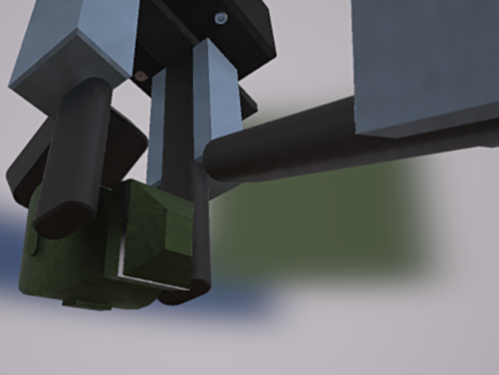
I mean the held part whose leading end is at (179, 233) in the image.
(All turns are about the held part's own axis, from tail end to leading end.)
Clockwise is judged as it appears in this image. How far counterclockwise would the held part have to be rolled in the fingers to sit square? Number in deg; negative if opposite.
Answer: -15.2

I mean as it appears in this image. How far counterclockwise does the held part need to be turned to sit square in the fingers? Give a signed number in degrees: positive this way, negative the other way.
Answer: -15.2

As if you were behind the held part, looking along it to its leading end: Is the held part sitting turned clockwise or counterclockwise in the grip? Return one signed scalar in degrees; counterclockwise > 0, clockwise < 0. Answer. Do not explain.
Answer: -15.2

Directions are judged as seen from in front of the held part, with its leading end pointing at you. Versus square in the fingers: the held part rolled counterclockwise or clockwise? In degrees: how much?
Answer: Counterclockwise, 15.2°
